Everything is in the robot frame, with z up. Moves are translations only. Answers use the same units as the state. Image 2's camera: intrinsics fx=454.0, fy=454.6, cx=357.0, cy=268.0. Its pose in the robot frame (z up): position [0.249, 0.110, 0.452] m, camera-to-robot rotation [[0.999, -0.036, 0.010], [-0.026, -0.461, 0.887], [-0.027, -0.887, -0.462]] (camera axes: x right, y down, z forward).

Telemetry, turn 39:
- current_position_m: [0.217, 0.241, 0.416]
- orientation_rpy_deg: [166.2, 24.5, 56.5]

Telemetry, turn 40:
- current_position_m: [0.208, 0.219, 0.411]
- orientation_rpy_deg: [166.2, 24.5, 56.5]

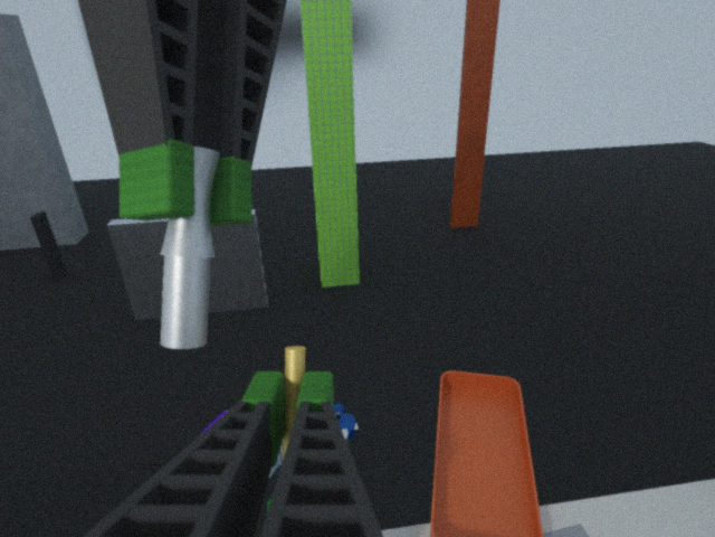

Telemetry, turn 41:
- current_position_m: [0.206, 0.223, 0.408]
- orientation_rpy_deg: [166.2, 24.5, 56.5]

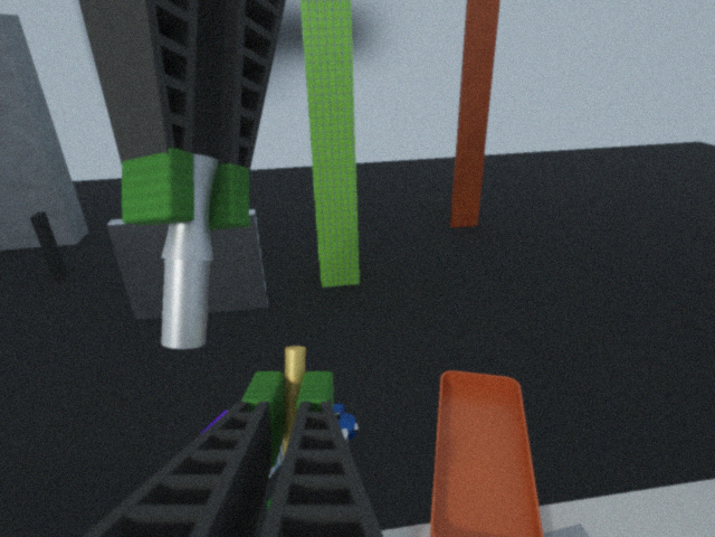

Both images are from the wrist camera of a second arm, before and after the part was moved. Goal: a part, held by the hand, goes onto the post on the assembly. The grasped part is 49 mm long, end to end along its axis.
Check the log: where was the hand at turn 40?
[0.208, 0.219, 0.411]
